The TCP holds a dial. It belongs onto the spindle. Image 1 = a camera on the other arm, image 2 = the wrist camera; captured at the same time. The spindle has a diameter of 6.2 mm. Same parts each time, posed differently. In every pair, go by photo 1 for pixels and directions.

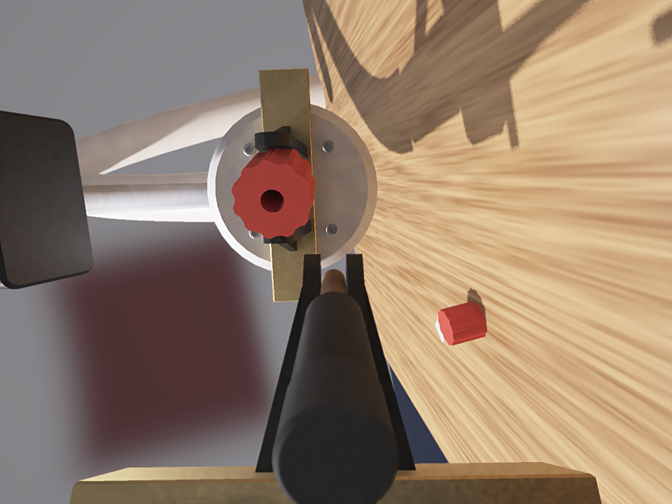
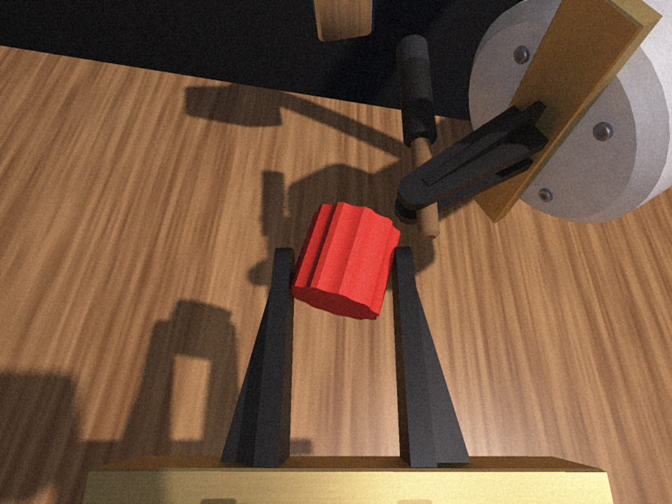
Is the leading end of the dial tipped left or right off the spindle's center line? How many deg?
Right, 1°

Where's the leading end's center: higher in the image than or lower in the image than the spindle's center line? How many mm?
Higher, 21.0 mm

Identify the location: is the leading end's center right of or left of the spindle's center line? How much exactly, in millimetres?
Left, 16.6 mm

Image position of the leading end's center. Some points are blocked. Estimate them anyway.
(272, 201)

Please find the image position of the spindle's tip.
(333, 279)

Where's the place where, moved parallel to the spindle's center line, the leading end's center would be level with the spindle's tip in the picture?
(270, 201)

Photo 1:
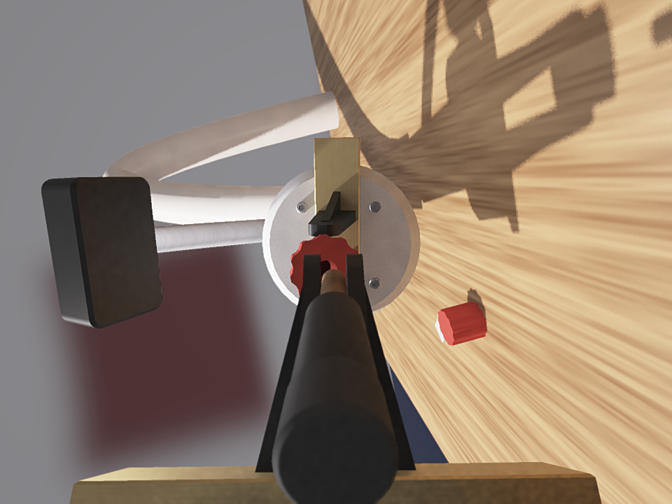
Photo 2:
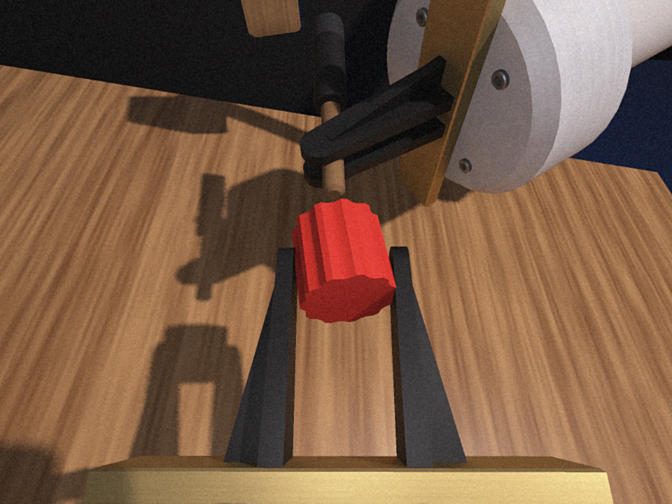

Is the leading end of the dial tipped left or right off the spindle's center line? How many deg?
Right, 7°

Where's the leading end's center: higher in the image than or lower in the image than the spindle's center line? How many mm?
Lower, 0.1 mm

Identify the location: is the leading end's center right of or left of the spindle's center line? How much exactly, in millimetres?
Left, 2.0 mm

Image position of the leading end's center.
(326, 271)

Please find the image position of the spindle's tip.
(333, 279)

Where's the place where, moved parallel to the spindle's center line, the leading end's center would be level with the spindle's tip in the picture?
(326, 279)

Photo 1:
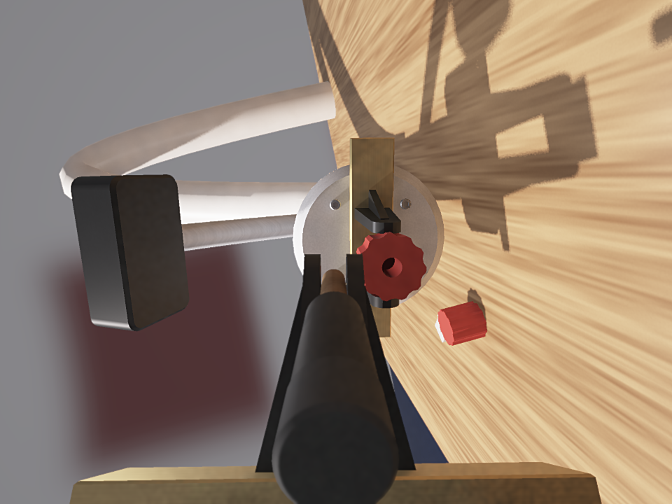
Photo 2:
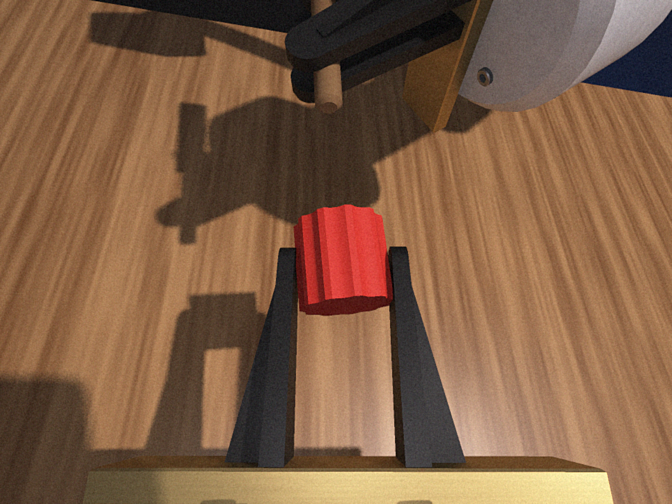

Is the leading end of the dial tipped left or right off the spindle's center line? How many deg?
Left, 1°

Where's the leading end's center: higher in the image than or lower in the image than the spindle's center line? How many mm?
Lower, 0.6 mm

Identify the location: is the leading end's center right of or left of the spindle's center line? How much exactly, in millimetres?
Right, 18.8 mm

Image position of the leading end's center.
(392, 267)

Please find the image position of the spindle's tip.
(333, 279)

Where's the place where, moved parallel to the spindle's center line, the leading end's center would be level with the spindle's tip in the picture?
(403, 281)

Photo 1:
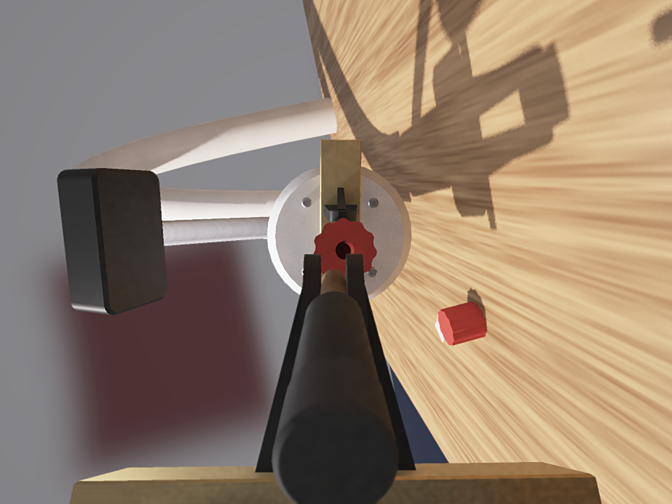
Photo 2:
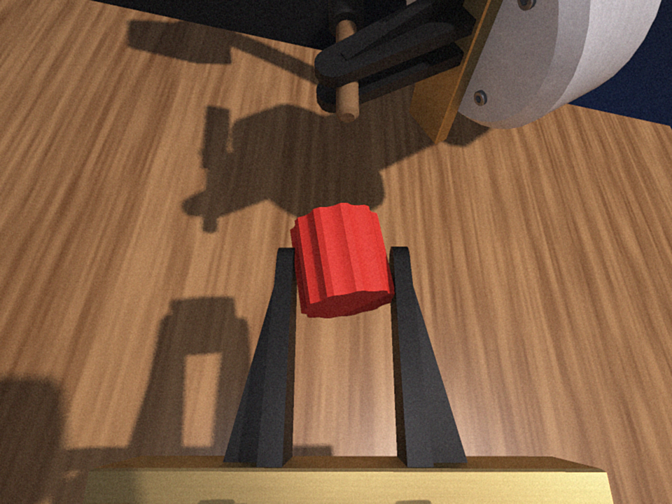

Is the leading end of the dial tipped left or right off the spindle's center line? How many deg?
Right, 1°

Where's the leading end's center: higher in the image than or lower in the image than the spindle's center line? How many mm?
Higher, 3.6 mm

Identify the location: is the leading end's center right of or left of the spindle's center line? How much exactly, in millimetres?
Right, 3.9 mm

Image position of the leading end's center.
(344, 250)

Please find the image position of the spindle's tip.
(333, 279)

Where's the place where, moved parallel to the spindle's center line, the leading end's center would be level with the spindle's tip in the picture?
(348, 266)

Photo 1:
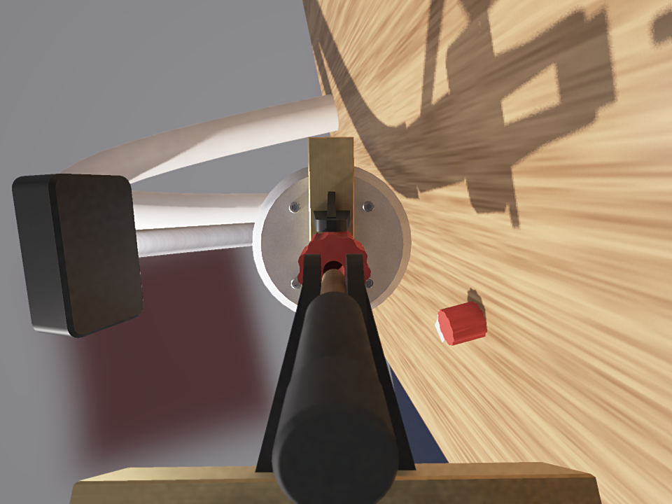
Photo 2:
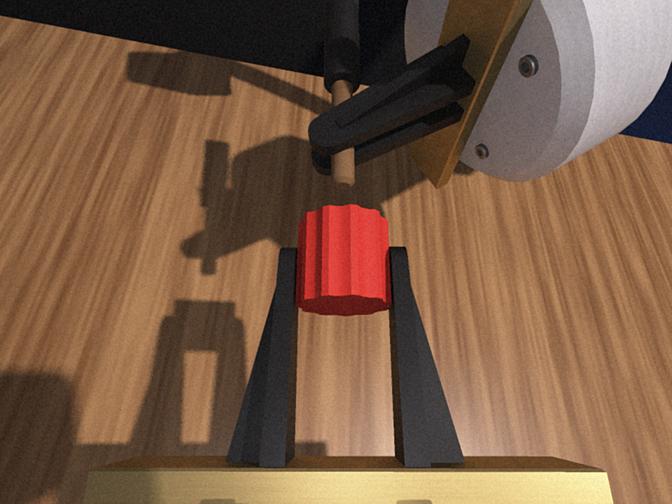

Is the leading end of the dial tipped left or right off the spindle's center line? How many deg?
0°

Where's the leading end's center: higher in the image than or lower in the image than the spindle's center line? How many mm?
0.0 mm

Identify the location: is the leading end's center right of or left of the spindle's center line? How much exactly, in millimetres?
Right, 0.1 mm

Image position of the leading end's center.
(333, 271)

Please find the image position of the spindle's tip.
(333, 279)

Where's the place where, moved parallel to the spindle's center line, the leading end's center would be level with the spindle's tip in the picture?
(333, 279)

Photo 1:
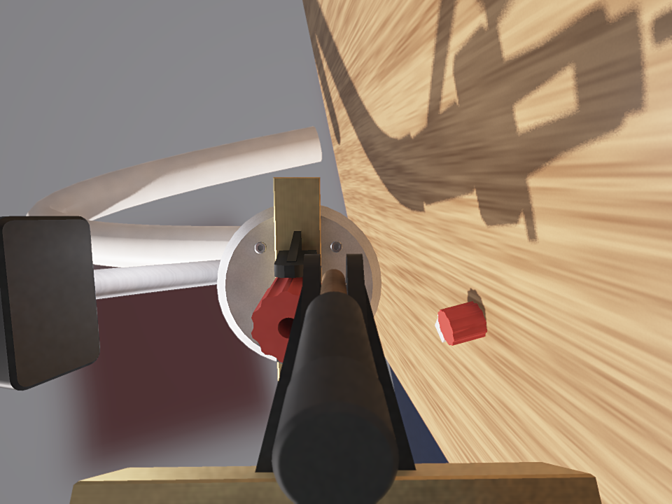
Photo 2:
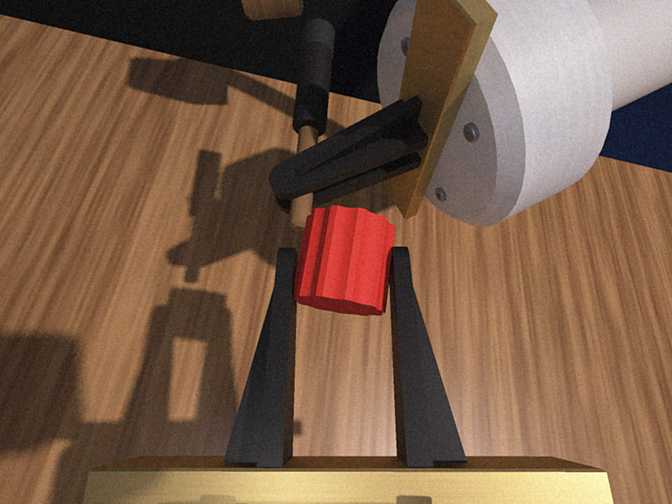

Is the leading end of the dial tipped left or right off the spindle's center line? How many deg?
Left, 1°

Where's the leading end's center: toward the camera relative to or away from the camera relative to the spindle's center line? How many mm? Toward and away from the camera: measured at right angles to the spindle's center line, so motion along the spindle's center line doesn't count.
Away, 17.1 mm

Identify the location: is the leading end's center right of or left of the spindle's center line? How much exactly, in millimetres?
Left, 9.5 mm

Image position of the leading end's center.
(289, 328)

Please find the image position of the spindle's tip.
(333, 279)

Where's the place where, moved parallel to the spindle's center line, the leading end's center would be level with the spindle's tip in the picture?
(287, 332)
